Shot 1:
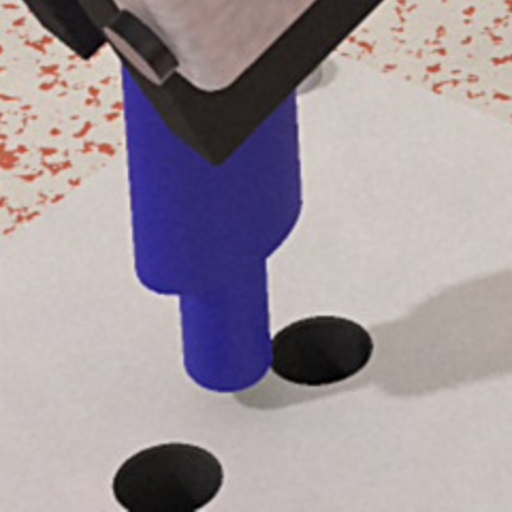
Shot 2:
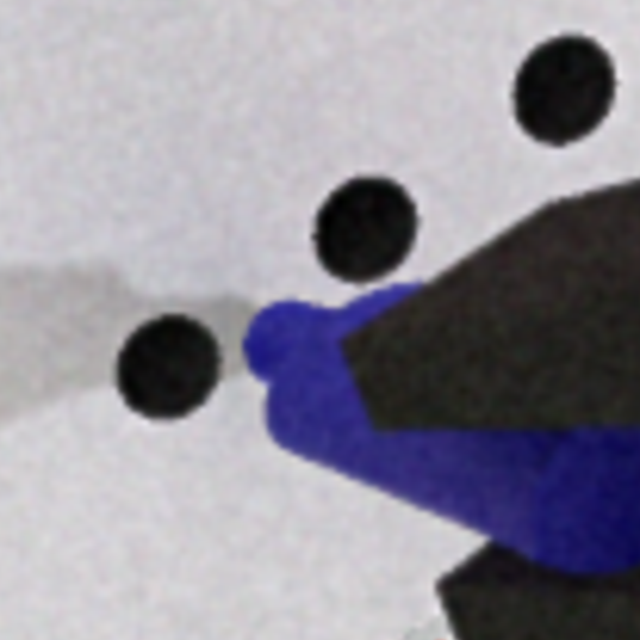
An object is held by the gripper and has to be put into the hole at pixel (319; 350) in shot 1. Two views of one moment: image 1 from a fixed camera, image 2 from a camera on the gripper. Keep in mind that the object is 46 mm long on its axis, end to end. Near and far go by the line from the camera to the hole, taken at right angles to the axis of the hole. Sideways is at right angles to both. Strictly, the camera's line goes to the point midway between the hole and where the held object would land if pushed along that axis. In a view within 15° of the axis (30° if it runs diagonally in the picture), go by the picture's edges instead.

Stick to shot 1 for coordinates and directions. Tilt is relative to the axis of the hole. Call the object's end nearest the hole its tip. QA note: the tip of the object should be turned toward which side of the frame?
Right
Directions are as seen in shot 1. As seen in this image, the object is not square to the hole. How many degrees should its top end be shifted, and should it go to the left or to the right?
3 degrees, to the left
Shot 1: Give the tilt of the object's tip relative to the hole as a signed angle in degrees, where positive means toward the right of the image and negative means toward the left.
-3°
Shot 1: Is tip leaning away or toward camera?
away
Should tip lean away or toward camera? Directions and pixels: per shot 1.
toward
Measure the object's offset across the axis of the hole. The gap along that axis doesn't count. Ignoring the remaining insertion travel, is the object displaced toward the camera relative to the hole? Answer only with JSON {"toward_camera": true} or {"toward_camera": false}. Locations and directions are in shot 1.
{"toward_camera": true}
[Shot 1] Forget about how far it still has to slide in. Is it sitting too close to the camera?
Yes
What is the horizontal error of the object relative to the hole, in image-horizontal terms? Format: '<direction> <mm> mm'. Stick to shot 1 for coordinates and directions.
left 7 mm
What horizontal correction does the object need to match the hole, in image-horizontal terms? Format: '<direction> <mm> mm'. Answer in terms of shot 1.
right 7 mm
